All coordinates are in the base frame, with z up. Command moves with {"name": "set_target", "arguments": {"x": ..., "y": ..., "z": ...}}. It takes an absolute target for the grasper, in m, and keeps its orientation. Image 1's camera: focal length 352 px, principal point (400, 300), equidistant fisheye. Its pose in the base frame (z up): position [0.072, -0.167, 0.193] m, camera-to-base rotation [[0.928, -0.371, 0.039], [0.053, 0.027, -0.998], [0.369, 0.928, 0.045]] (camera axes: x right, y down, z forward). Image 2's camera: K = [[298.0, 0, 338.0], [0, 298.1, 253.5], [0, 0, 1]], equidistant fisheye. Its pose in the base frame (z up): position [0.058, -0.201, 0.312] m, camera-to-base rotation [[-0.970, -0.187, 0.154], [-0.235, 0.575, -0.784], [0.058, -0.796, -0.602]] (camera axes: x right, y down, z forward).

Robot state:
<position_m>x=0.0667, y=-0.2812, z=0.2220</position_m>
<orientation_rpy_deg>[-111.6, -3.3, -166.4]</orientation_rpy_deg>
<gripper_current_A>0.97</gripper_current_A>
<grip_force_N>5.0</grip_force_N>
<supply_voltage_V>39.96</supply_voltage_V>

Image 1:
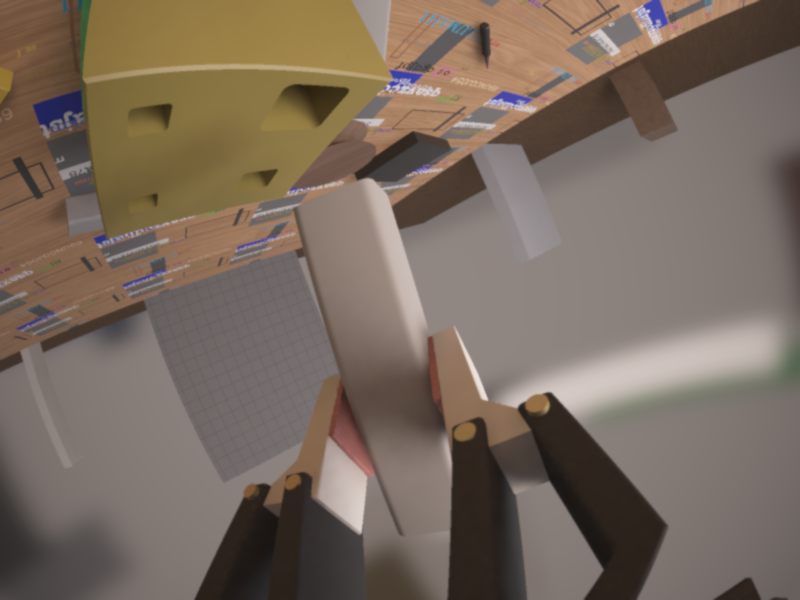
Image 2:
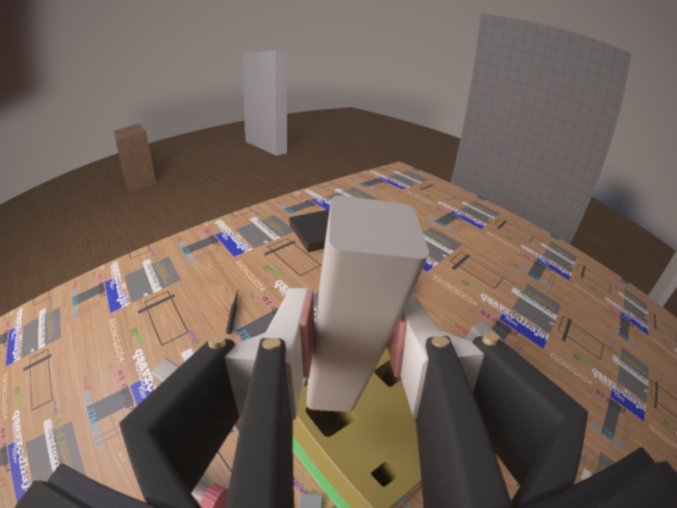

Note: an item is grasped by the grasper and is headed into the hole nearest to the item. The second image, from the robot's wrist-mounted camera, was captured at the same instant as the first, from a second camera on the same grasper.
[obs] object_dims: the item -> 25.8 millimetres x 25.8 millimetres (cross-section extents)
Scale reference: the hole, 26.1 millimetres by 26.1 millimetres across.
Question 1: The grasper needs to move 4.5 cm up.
{"name": "set_target", "arguments": {"x": 0.0667, "y": -0.2812, "z": 0.2670}}
